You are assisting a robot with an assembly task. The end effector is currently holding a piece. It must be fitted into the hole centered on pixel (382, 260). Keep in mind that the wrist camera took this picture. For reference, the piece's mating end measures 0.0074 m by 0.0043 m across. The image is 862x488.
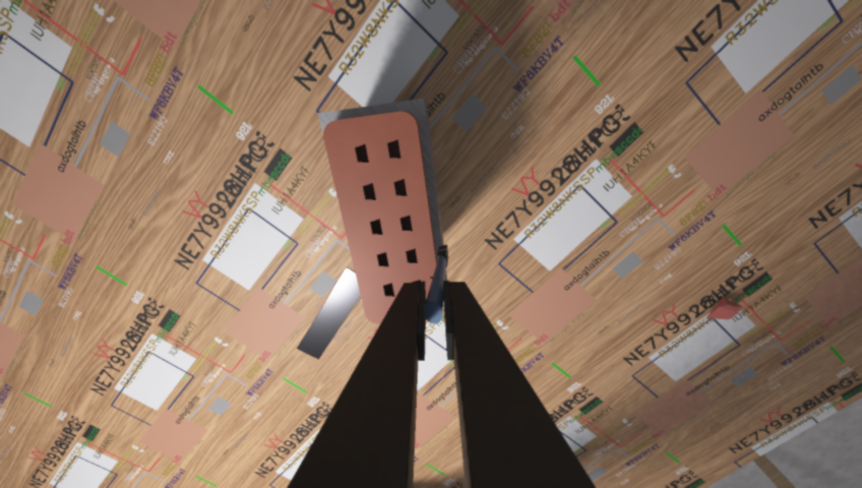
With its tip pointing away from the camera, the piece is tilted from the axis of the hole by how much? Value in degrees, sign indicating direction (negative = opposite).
-3

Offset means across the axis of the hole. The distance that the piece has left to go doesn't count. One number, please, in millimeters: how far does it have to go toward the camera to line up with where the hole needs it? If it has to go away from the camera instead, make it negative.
-8.9 mm

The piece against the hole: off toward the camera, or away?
toward the camera

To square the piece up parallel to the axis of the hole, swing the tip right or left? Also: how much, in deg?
6° left

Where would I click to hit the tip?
x=443, y=250

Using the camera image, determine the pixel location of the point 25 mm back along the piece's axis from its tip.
x=439, y=275

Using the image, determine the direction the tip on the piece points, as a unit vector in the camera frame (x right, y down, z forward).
[0.11, -0.41, 0.91]

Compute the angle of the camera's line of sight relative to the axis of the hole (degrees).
26

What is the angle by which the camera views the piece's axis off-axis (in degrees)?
26

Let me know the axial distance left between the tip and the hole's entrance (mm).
0.5

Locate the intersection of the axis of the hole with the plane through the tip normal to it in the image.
x=382, y=260

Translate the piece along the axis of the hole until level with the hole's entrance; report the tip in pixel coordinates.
x=443, y=250

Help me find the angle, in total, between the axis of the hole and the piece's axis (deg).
7
